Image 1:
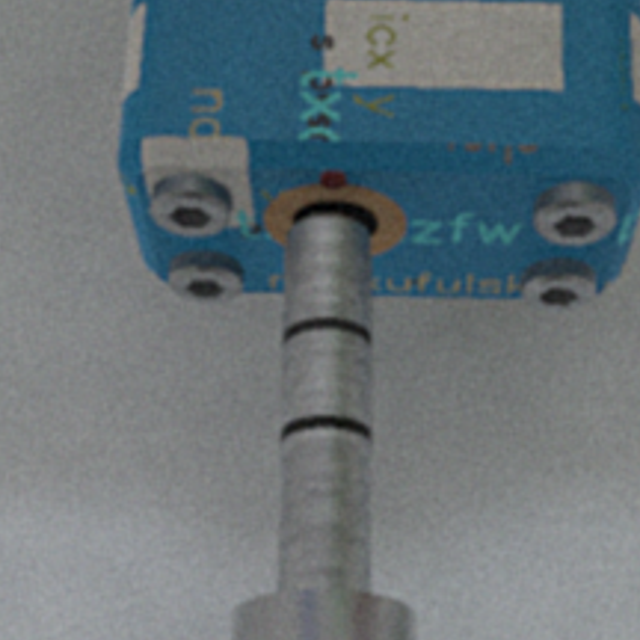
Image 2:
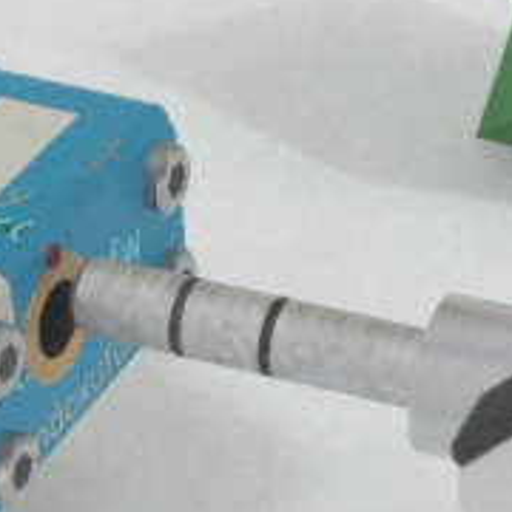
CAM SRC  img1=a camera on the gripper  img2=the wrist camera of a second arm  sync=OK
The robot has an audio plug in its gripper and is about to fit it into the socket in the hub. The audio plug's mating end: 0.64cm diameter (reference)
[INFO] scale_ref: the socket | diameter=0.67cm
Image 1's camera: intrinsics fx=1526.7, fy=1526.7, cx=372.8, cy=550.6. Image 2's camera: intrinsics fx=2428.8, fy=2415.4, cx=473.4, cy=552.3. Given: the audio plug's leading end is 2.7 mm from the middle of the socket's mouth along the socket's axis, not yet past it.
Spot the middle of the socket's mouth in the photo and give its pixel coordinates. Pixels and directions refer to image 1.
x=335, y=222
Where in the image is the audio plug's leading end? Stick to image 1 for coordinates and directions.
x=328, y=229
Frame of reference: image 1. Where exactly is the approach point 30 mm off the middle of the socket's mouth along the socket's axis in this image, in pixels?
x=320, y=596
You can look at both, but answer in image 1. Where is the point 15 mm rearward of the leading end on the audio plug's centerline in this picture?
x=326, y=414
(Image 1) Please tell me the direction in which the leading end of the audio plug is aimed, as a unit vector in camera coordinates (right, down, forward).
[0.00, -0.94, 0.34]
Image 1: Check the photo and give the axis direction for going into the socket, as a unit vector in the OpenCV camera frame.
[0.03, -0.94, 0.33]
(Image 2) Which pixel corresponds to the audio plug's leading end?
x=82, y=292
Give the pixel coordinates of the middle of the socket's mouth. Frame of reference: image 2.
x=58, y=318
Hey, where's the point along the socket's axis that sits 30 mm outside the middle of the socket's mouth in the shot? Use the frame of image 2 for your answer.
x=402, y=405
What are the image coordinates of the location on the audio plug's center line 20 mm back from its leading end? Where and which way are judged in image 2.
x=315, y=345
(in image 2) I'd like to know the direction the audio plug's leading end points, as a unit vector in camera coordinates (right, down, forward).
[-0.94, -0.23, 0.25]
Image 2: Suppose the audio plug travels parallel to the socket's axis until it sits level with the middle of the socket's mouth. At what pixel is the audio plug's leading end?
x=52, y=285
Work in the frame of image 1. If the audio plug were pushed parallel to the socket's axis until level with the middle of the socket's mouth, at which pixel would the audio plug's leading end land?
x=329, y=197
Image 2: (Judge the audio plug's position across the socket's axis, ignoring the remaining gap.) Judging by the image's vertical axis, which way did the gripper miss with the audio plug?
Up
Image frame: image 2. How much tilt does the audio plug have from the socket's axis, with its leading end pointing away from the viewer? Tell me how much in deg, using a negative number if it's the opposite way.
-1
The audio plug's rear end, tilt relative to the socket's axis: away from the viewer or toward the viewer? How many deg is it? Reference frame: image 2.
1° away
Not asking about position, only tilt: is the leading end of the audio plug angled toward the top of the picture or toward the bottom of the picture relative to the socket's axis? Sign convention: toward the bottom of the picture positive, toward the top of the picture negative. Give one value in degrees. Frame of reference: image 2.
1
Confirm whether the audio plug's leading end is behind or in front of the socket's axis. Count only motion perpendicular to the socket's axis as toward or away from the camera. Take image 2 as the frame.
in front
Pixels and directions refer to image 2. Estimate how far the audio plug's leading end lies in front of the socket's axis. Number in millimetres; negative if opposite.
2
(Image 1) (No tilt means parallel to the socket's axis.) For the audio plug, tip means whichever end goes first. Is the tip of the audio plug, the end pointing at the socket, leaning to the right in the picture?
No
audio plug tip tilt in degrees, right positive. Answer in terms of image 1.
-2
